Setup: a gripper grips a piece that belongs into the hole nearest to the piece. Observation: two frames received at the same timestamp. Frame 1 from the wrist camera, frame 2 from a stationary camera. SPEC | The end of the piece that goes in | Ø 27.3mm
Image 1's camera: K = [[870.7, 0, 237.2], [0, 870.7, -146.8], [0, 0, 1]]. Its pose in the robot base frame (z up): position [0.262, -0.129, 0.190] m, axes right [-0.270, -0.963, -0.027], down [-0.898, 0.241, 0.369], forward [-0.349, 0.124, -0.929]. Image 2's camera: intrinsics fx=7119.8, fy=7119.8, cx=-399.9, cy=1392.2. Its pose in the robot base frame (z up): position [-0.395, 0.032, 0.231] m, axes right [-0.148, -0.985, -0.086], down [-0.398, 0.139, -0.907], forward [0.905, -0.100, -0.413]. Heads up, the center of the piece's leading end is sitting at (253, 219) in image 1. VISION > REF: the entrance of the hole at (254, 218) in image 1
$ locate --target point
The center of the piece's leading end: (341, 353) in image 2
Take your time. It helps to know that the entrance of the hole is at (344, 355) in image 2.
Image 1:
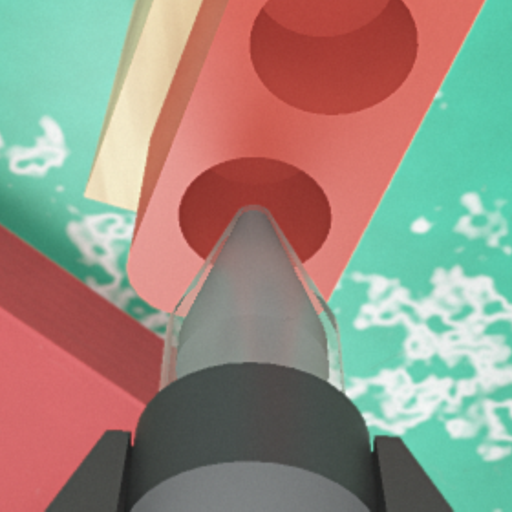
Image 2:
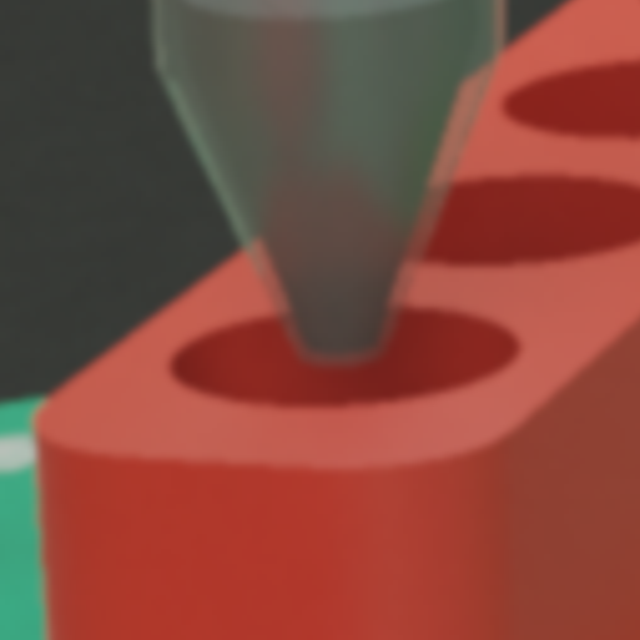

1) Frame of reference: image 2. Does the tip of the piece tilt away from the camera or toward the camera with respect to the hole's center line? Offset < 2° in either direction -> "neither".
neither
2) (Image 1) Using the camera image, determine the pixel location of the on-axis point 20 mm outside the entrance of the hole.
(253, 312)
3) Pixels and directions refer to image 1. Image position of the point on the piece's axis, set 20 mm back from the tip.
(252, 313)
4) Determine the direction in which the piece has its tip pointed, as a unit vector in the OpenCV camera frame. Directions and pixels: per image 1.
[0.02, -0.37, 0.93]
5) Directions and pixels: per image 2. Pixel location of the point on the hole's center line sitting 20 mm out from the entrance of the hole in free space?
(333, 110)
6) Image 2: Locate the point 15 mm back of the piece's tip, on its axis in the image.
(334, 170)
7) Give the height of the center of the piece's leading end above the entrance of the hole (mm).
0.2
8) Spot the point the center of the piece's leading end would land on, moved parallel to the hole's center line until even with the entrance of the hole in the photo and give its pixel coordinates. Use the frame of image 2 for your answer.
(341, 355)
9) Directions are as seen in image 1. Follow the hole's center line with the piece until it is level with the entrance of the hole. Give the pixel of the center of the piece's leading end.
(253, 218)
